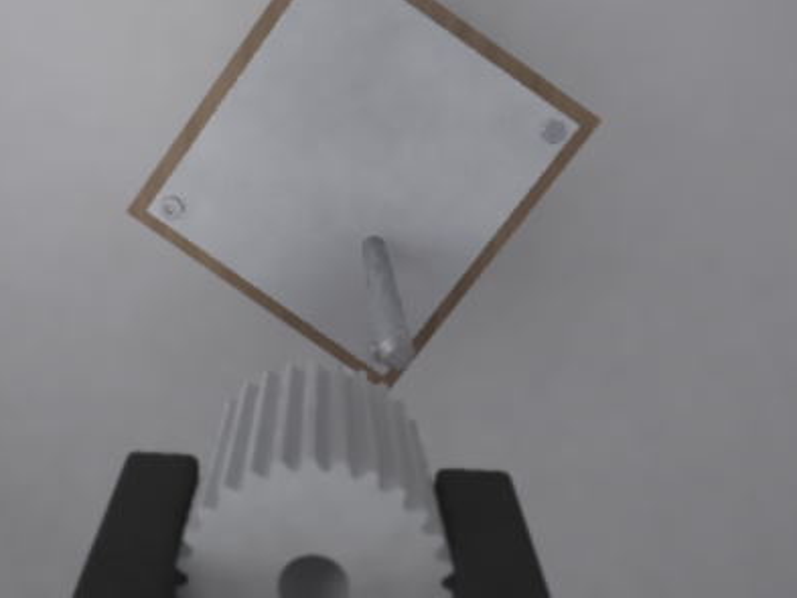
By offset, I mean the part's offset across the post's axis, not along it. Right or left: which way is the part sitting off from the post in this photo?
left

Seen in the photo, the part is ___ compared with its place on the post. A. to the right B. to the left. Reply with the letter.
B

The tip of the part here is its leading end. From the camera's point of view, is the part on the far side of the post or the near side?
The far side

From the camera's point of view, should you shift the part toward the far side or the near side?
The near side

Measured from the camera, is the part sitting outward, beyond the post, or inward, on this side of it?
Outward
